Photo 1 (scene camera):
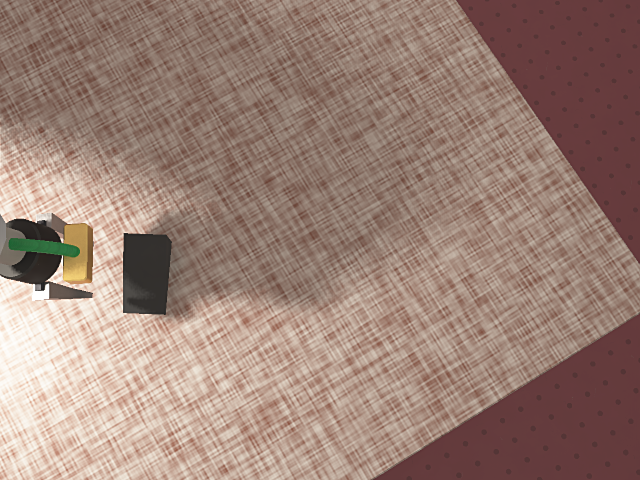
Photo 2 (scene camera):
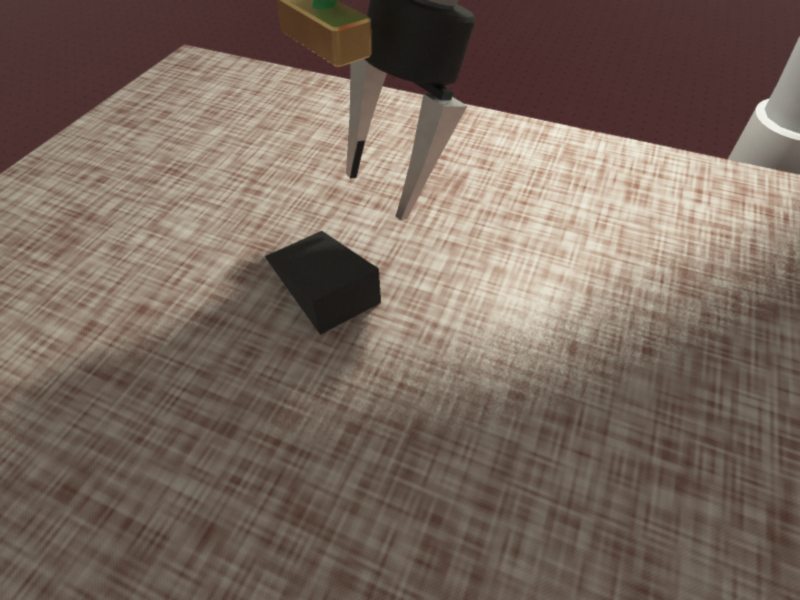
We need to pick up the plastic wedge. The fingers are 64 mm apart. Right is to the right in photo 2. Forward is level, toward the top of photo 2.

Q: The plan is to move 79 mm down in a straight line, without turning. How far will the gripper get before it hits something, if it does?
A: About 61 mm
